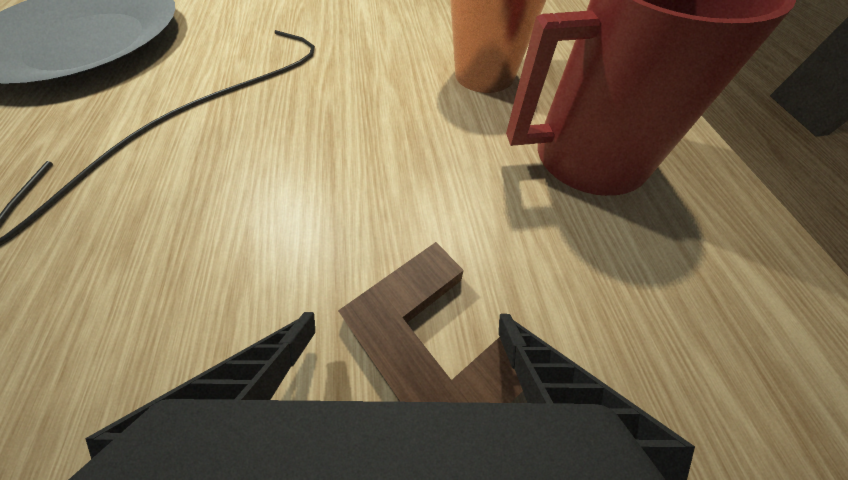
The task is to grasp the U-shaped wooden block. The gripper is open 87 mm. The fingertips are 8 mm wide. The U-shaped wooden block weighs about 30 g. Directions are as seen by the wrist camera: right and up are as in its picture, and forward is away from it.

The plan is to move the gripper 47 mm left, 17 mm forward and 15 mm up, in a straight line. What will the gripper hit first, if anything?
The U-shaped wooden block

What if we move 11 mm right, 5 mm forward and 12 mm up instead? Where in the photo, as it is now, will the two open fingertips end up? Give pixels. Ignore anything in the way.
[341, 296] and [519, 297]

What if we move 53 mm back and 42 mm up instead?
[259, 232] and [537, 233]
